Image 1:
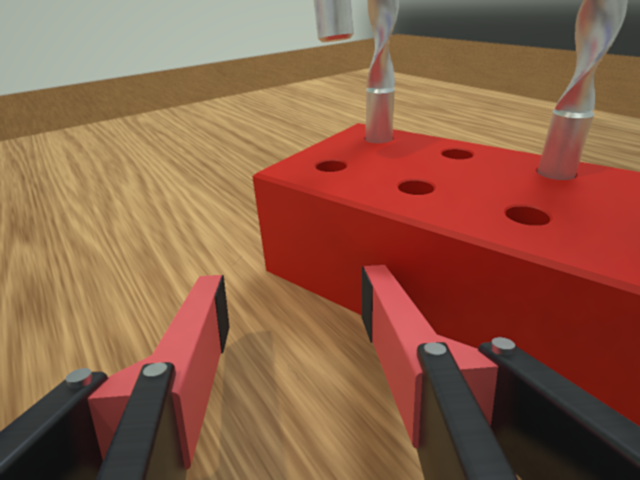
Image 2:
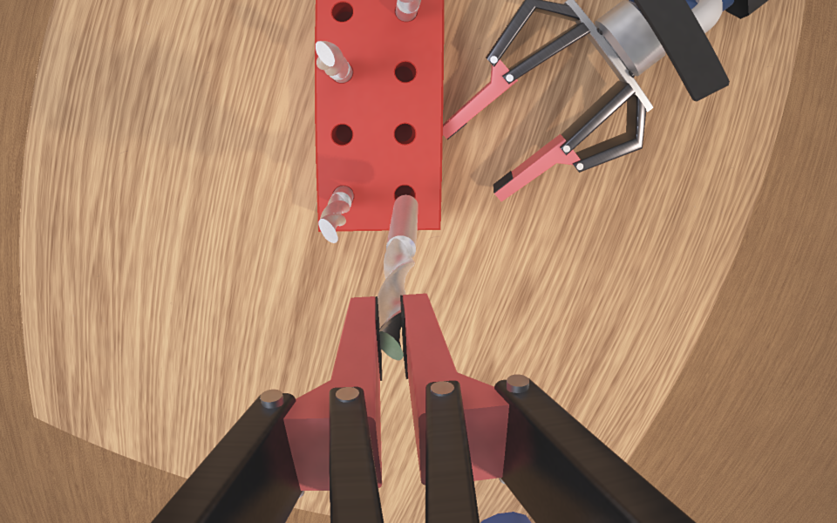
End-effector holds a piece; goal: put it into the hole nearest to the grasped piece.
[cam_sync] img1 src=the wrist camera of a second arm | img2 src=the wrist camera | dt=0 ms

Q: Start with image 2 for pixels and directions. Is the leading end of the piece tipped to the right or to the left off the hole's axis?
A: right
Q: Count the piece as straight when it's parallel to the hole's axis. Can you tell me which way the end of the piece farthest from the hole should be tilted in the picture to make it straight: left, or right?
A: Right
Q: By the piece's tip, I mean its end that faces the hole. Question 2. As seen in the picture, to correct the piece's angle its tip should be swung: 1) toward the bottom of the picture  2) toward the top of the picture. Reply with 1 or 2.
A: 1
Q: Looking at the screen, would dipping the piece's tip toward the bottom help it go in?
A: Yes
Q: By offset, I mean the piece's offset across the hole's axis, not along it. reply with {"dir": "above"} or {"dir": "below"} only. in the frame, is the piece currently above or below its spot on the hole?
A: {"dir": "above"}
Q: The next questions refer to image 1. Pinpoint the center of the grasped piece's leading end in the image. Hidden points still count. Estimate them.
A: (336, 40)
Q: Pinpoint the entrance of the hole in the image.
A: (331, 165)
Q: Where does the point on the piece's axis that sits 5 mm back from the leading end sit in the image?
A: (334, 24)
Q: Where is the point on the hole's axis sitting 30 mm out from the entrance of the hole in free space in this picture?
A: (328, 88)
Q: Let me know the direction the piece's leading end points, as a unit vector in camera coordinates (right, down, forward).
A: [0.12, 0.92, 0.37]
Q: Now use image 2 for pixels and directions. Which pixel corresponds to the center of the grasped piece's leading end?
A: (406, 205)
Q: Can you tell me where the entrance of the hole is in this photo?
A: (404, 195)
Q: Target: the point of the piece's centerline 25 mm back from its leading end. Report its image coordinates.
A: (403, 224)
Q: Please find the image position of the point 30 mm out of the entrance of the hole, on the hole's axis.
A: (407, 204)
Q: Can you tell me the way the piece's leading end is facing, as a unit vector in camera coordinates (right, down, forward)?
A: [0.02, -0.47, 0.88]
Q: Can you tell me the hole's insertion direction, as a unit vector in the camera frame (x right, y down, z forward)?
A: [-0.08, -0.31, 0.95]
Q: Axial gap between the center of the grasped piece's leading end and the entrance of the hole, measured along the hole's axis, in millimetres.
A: 46 mm
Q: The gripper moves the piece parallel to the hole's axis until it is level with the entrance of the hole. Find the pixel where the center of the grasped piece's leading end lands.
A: (401, 191)
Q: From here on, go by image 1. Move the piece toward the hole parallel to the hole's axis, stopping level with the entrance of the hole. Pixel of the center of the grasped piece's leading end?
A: (339, 165)
